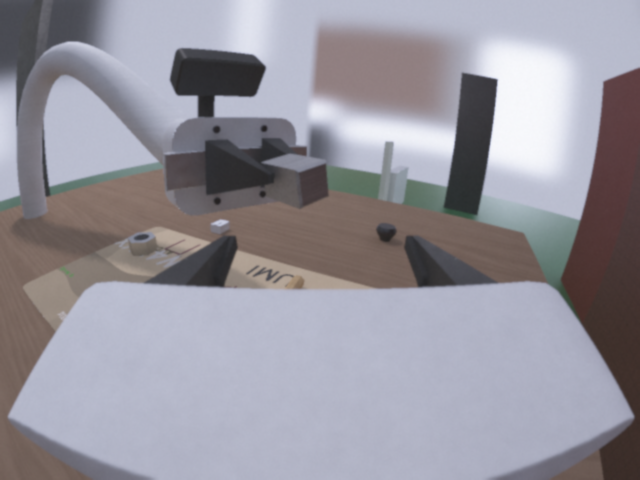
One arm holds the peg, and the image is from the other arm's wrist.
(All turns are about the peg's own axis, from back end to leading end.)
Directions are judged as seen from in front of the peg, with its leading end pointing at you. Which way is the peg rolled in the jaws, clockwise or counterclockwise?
Counterclockwise
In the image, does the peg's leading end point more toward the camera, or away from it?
Toward
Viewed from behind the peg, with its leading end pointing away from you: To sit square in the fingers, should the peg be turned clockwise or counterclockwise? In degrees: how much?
Counterclockwise, 11°
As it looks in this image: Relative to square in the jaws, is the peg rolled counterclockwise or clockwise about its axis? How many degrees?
Counterclockwise, 11°
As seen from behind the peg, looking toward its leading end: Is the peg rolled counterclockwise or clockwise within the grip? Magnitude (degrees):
Clockwise, 11°
